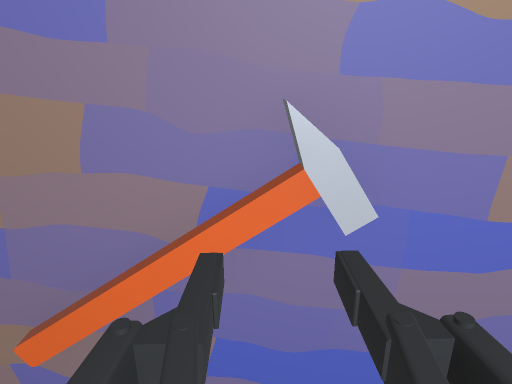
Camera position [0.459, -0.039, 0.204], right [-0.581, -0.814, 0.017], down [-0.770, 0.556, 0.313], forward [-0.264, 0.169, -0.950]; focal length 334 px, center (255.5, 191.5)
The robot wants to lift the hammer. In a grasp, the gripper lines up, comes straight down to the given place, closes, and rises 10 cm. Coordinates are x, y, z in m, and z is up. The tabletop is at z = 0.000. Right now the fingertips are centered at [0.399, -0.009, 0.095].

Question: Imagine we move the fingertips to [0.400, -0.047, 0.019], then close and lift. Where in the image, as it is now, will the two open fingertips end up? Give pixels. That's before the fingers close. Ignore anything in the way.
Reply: [286, 161] and [358, 160]

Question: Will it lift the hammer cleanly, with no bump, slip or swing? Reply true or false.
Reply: true

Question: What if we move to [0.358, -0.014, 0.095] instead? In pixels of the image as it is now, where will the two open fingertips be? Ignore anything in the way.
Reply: [295, 335] and [396, 333]

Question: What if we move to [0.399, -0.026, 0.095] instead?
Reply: [260, 244] and [372, 242]
